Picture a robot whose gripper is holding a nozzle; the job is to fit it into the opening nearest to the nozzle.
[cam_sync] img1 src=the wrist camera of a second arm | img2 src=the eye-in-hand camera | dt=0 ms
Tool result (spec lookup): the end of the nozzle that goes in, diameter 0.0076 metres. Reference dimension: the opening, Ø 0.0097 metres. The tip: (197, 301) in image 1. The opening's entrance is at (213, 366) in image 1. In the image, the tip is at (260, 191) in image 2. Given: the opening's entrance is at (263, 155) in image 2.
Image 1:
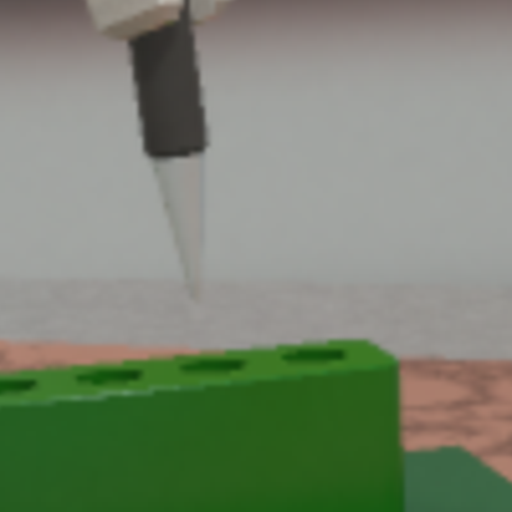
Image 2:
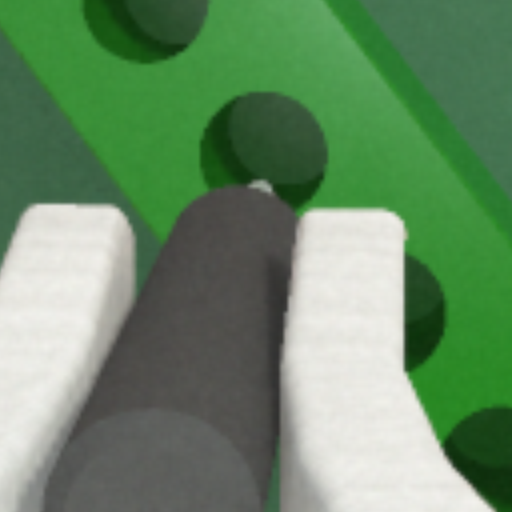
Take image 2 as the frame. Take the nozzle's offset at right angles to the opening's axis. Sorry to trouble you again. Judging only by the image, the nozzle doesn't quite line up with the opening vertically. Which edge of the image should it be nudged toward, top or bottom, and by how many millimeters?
Top, 1.4 mm
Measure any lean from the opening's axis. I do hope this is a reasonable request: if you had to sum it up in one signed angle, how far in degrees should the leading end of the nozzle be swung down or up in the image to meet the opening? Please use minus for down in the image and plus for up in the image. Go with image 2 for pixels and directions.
-3.4°
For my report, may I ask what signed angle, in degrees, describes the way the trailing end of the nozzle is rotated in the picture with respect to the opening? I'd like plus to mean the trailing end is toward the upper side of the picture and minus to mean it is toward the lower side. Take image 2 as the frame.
-3.4°
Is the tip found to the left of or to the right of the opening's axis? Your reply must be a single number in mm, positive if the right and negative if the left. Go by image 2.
+0.7
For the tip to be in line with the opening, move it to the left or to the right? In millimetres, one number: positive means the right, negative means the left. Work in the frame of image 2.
-0.7
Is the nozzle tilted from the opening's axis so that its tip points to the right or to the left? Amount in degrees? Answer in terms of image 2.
Left, 1.9°
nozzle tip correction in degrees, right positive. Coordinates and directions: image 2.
1.9
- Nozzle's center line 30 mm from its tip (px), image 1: (168, 91)
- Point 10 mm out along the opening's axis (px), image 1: (208, 297)
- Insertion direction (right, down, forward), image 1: [0.07, 0.98, 0.17]
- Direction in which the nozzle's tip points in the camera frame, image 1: [0.14, 0.98, 0.17]
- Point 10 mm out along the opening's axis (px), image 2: (249, 171)
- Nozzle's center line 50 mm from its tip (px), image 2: (197, 380)
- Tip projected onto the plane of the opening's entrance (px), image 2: (272, 174)
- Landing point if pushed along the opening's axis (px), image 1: (201, 366)
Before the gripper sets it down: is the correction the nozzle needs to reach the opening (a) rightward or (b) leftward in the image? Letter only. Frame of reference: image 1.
a
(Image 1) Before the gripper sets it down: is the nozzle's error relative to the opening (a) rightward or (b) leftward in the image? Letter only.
b
